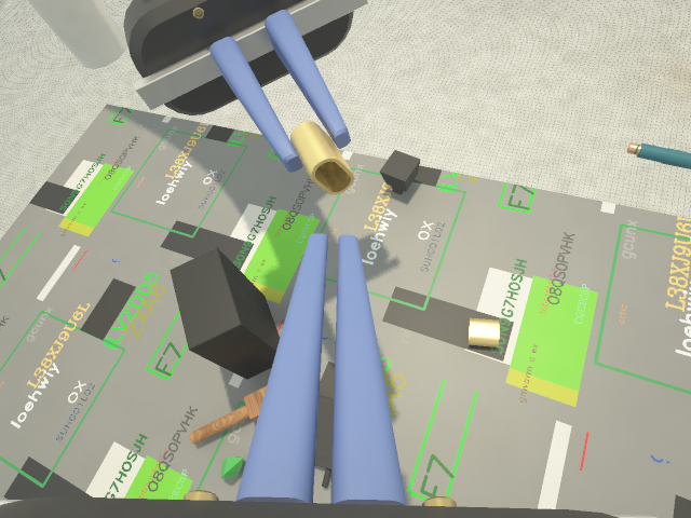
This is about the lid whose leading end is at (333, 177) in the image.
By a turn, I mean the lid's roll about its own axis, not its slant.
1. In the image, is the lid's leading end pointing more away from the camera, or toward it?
Toward

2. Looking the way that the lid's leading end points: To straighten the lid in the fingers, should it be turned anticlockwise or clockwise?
Anticlockwise
